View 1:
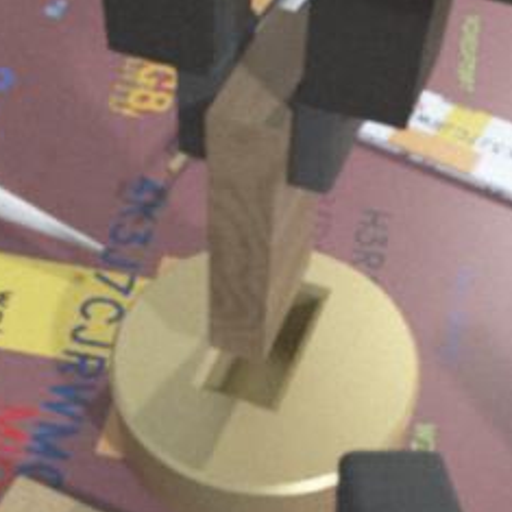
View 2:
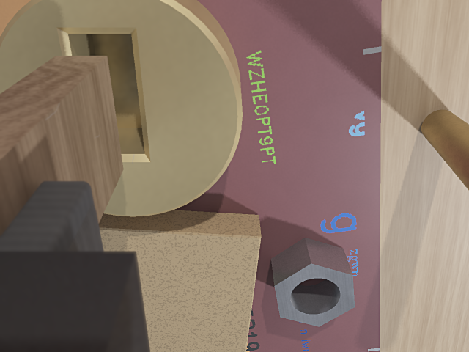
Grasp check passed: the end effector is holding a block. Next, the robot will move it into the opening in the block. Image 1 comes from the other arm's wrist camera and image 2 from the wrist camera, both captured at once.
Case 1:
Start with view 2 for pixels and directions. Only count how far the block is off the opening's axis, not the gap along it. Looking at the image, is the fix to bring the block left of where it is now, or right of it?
The fix is to bring it right.
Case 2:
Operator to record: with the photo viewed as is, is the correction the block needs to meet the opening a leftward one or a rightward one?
Rightward
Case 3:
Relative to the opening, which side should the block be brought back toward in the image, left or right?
Right
